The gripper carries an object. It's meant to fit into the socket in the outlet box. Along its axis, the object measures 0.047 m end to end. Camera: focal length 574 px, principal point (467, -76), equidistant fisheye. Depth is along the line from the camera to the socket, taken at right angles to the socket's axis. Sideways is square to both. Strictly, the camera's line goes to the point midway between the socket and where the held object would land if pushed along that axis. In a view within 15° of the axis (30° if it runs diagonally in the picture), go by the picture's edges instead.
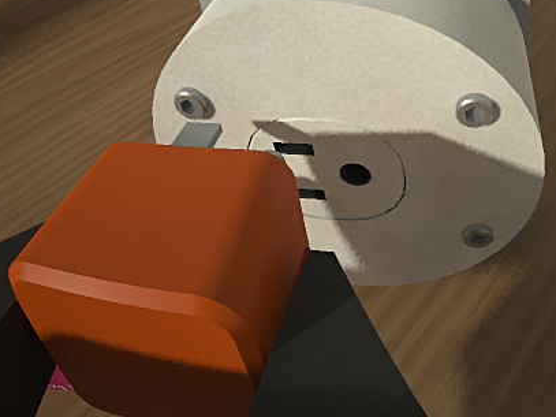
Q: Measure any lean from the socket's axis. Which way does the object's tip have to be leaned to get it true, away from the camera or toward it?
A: Toward

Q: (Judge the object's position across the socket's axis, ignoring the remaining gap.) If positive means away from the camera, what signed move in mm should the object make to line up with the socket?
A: +7.1 mm

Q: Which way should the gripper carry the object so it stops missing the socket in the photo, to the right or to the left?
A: It should carry it to the right.

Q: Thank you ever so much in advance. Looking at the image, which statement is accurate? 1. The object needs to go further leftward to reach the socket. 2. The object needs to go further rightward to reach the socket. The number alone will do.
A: 2
